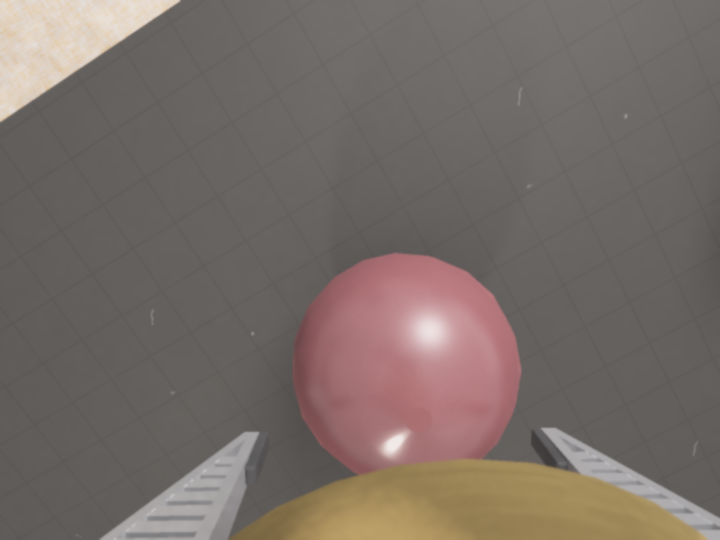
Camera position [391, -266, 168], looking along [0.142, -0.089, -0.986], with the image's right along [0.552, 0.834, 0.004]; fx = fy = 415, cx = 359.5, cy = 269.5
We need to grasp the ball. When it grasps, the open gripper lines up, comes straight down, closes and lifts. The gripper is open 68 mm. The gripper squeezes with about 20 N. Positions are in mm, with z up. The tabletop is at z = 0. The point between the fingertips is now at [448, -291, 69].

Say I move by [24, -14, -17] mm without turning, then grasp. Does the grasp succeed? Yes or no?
No

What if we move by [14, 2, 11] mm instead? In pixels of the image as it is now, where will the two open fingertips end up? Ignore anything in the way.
[301, 505] and [586, 500]

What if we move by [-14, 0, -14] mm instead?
[252, 375] and [487, 372]

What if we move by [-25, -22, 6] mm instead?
[132, 421] and [412, 417]

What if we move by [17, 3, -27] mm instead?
[325, 427] and [531, 424]
